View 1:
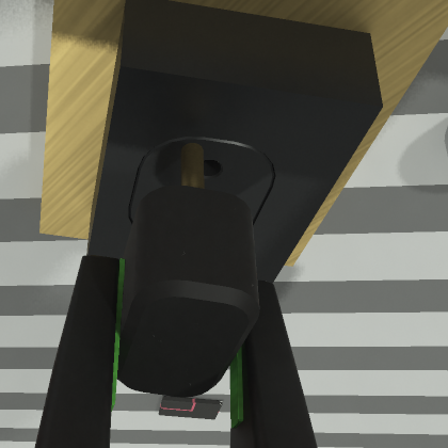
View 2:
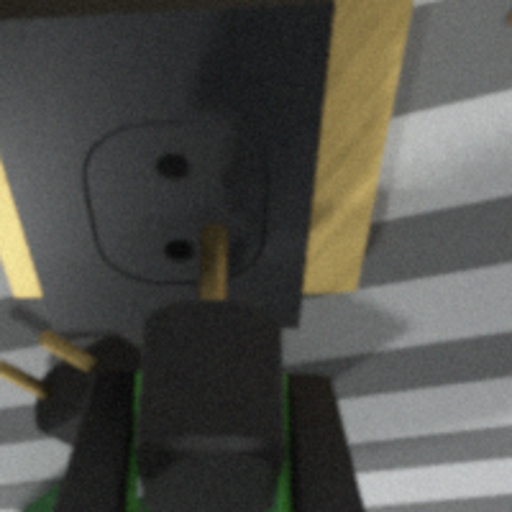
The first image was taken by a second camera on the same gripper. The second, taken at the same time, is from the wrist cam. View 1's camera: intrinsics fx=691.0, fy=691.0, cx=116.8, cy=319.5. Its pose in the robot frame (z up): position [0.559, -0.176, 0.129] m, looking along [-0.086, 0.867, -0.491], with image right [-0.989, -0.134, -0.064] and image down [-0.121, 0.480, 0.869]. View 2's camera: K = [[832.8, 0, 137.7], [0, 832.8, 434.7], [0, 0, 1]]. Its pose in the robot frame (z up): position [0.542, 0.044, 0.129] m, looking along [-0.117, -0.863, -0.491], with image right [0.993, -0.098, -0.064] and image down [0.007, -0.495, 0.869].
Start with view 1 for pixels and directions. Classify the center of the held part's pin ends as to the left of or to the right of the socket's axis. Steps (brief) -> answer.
Tip at (180, 184), socket at (198, 197)
Gap along the axis ≈ 4.2 mm
Pushed straight in, it lands at (180, 168)
Its miss has a component of 18.4 px left
Scale that way ≈ 4.61 px/mm
Offset = 18.4 / 4.61 = 4.0 mm
=> Left
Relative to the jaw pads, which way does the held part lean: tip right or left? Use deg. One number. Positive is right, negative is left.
0
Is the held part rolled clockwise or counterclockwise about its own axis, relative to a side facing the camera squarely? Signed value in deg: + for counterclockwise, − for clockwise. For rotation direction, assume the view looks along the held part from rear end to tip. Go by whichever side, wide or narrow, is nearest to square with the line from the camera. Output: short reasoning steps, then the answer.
Across its tip, its midline runs from (170, 182) to (189, 185)
Square to the camera, that would run from (170, 184) to (190, 184)
So it's rolled about 14° clockwise
=> -14
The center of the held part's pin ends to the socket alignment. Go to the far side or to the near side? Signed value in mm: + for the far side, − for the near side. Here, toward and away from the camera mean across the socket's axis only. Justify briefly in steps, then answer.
View 1: tip at (180, 184), socket at (198, 197)
View 2: tip at (213, 264), socket at (176, 211)
Let g be the gap along the axis, d the offset away from view 1's camera, and s the offset to the right in view 1
s ≈ -4.0 mm
In view 1 it looks -2.9 mm out along the axis: 0.77 g + 0.64 d + 0.01 s = -2.9
In view 2 it looks 8.4 mm out along the axis: 0.71 g - 0.67 d + 0.22 s = 8.4
Solving: g = 4.1 mm, d = -9.5 mm
=> 9.5
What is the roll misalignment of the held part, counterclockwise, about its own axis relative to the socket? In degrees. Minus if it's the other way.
-2
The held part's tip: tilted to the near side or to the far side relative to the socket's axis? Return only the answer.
Far side
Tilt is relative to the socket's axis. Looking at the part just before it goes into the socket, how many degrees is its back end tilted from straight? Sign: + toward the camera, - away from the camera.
+6°
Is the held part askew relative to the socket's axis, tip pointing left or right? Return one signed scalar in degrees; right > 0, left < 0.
-1
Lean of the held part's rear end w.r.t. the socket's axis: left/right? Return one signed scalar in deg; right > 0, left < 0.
1
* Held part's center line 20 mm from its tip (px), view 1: (180, 257)
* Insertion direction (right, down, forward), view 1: [0.06, -0.87, 0.49]
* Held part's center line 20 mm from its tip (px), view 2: (211, 367)
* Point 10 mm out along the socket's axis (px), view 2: (174, 257)
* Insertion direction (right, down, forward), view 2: [0.06, -0.87, 0.49]
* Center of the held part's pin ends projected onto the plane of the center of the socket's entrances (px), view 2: (213, 246)
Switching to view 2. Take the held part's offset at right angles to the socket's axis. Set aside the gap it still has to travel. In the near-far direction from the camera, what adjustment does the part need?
Move it nearer the camera.
